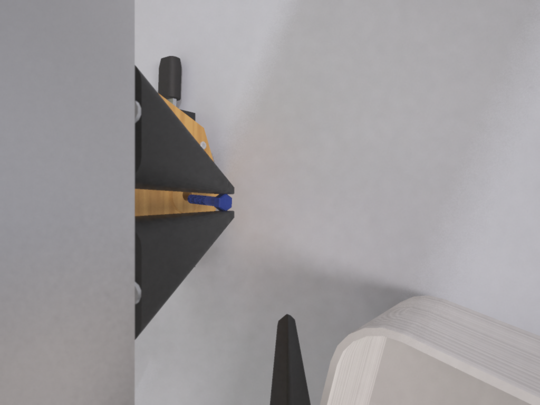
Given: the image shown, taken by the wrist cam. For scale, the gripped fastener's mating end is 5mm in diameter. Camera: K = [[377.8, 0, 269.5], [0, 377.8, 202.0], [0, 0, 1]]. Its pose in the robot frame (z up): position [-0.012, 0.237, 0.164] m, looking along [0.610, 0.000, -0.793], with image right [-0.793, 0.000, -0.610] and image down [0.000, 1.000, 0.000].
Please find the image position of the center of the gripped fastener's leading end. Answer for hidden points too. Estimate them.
(191, 198)

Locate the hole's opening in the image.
(187, 195)

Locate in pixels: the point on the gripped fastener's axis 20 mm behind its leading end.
(213, 201)

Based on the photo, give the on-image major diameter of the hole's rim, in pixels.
12

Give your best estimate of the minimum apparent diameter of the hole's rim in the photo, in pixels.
9

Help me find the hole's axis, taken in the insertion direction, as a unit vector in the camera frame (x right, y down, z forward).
[-0.79, 0.00, 0.61]

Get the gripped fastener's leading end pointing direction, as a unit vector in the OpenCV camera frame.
[-0.70, -0.07, 0.71]

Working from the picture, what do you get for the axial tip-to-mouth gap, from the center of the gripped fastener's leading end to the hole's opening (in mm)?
3.2

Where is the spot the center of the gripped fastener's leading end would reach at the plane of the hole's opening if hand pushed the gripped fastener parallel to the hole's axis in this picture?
(187, 199)

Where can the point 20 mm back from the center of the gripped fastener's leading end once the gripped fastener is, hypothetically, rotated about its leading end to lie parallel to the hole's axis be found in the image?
(217, 198)

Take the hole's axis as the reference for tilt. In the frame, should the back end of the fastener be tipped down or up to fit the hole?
up

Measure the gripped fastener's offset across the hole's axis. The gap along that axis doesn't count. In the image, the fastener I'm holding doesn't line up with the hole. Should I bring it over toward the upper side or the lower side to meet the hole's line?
upper

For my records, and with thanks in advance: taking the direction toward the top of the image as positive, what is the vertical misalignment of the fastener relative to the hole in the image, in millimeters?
-2.1 mm

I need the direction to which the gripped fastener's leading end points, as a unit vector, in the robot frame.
[0.99, -0.07, -0.14]

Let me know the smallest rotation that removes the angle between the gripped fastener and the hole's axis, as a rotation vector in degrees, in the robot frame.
[0, -8, 4]

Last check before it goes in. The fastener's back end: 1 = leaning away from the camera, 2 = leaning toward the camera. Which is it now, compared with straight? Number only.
2

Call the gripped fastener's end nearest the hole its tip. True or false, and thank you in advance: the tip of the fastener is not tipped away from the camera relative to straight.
False
